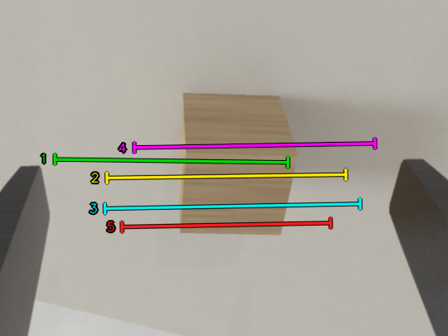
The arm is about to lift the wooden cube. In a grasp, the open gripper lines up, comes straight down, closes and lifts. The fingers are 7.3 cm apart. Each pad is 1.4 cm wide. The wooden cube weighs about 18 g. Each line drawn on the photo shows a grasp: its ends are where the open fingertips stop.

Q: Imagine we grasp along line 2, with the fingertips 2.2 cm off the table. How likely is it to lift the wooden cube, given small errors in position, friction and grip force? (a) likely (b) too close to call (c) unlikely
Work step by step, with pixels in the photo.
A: Open fingertips: (106, 177) and (345, 174)
Way in: clear.
The fingers overlap it by 0.9 cm from their tips.
Width at the pads: 3.1 cm
Once gripped, the pads press on it head-on.
Weight: about 18 g
Center of mass: (230, 162), 0.0 cm horizontally from the middle of where it's gripped
The pads can hold that.
Answer: a
